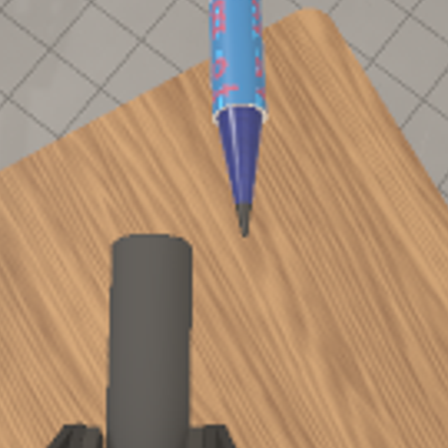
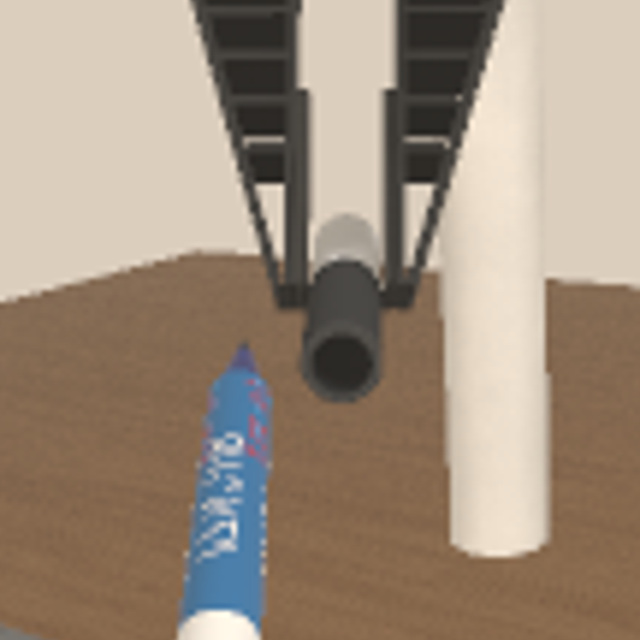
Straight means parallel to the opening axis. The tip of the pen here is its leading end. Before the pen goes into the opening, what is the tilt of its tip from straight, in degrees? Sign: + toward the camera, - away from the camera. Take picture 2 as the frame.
+5°
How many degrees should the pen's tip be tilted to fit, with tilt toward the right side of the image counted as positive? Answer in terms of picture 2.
3°
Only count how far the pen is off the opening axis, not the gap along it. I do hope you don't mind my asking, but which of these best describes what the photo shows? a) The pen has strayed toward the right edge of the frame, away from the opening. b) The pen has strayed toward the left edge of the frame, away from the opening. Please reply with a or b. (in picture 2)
b
